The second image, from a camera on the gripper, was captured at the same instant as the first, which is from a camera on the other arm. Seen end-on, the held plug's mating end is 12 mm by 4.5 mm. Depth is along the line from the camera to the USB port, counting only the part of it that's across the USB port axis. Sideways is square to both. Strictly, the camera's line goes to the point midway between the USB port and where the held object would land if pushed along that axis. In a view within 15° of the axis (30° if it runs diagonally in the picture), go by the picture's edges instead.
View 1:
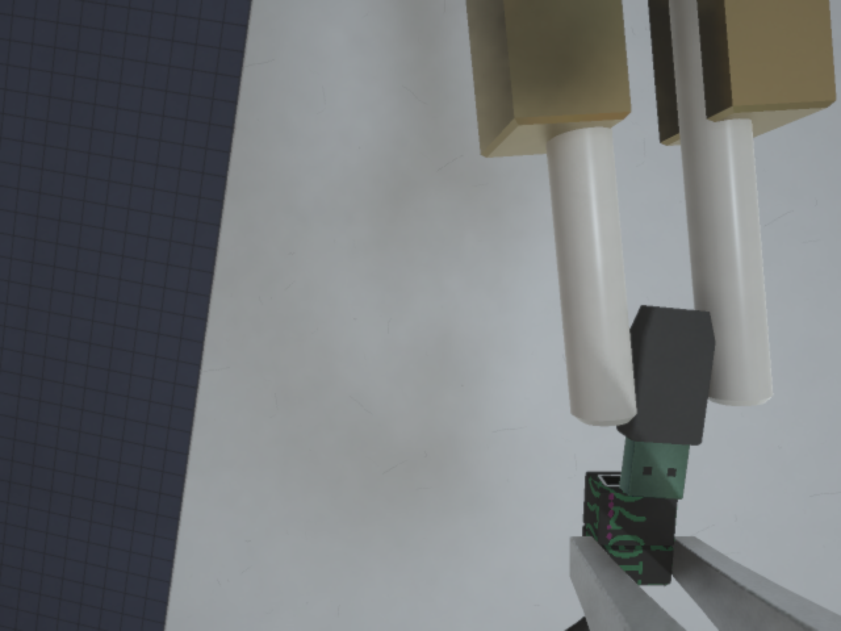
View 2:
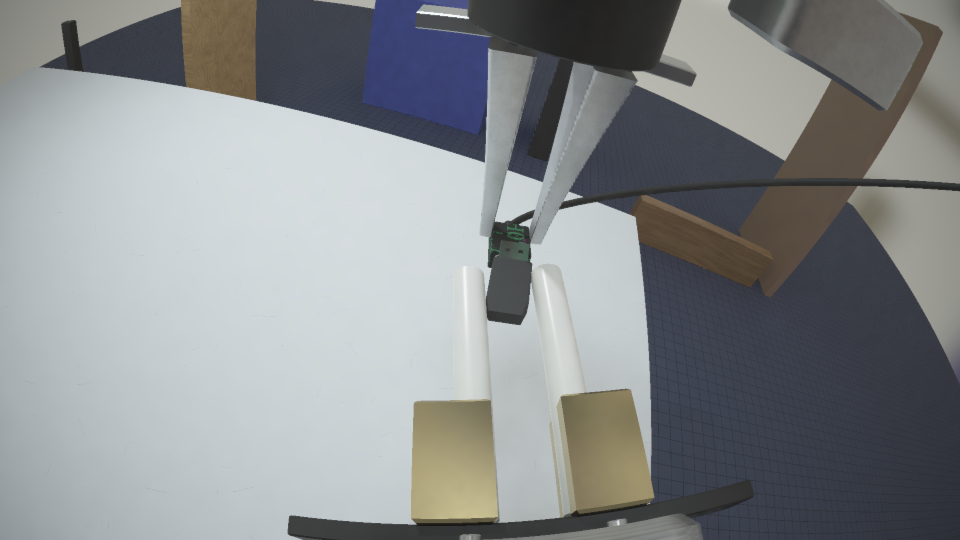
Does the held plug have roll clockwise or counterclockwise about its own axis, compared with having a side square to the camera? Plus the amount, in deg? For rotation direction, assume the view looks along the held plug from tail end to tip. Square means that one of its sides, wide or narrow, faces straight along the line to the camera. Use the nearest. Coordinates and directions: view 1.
Counterclockwise, 31 degrees

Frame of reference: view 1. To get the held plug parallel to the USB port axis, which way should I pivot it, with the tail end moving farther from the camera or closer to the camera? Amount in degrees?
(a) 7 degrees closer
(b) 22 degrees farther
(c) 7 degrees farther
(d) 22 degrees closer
a

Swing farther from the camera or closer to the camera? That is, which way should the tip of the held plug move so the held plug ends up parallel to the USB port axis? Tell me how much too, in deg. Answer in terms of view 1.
Farther, 7 degrees

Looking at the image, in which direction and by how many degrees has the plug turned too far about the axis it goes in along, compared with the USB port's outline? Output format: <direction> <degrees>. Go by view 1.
counterclockwise 5

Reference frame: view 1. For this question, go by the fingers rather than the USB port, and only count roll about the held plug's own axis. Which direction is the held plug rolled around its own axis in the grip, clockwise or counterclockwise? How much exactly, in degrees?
Clockwise, 3 degrees

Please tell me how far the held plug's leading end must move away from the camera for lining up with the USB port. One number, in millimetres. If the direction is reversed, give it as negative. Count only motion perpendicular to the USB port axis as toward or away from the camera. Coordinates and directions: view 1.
10

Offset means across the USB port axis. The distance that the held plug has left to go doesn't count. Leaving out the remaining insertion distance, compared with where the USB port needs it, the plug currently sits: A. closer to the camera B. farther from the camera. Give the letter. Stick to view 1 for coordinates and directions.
A
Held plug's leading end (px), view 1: (650,494)
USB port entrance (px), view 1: (630,480)
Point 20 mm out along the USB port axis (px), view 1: (635,397)
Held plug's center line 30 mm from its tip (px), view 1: (668,353)
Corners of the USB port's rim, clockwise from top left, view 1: (600,475), (652,475), (661,485), (607,485)
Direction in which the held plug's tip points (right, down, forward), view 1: [-0.10, 0.99, 0.07]
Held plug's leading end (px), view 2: (514,245)
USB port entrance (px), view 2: (509,262)
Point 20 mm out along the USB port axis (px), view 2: (510,293)
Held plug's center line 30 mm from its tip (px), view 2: (507,298)
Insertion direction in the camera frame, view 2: [0.04, -0.65, 0.76]
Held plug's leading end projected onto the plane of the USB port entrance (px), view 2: (514,242)
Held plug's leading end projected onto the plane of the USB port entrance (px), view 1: (649,504)
